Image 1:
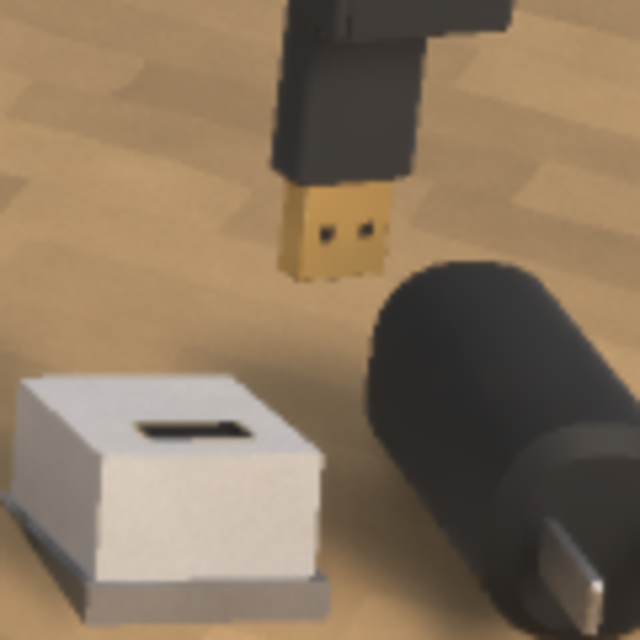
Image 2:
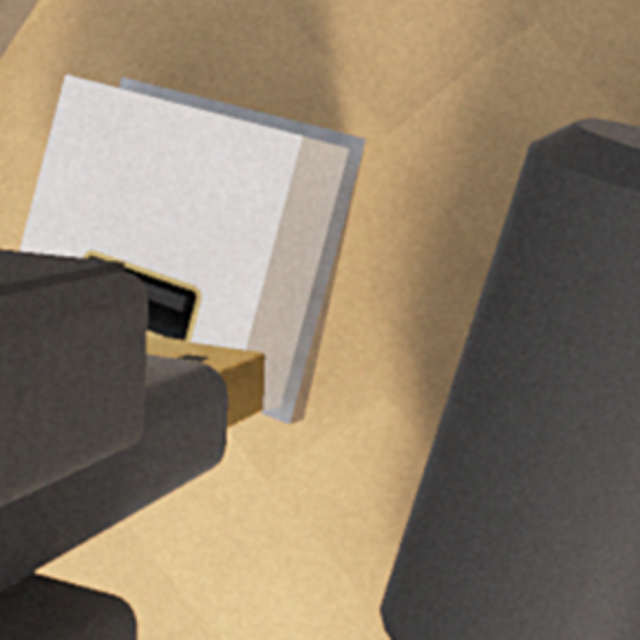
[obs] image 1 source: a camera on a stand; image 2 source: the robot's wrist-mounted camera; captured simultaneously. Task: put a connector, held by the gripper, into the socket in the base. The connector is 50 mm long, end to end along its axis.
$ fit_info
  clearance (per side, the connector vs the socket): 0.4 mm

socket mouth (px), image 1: (194, 431)
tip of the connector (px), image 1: (330, 271)
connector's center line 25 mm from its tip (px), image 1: (352, 65)
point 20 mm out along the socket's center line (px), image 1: (204, 260)
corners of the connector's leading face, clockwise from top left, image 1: (275, 268), (361, 259), (384, 274), (298, 283)
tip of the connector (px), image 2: (193, 370)
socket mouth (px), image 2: (135, 297)
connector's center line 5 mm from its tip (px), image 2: (164, 381)
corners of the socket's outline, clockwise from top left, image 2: (87, 253), (199, 292), (185, 345), (74, 303)
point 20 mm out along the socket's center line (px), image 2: (26, 304)
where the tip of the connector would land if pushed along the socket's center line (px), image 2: (277, 354)
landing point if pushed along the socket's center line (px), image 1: (320, 430)
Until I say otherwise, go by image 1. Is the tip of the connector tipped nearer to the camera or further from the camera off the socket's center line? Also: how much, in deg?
further, 5°
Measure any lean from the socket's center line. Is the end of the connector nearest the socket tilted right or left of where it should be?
left
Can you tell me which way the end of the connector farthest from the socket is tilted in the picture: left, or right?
Right
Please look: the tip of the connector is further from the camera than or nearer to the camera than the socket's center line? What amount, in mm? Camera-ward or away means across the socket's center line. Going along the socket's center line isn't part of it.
further, 5.9 mm
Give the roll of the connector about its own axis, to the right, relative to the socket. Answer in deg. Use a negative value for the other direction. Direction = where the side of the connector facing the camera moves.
12
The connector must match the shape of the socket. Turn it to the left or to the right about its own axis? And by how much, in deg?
left, 12°
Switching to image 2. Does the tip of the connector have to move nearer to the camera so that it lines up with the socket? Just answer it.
no
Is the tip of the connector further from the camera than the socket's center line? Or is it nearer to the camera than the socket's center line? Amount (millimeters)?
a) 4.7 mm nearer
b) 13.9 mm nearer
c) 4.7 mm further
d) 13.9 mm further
b
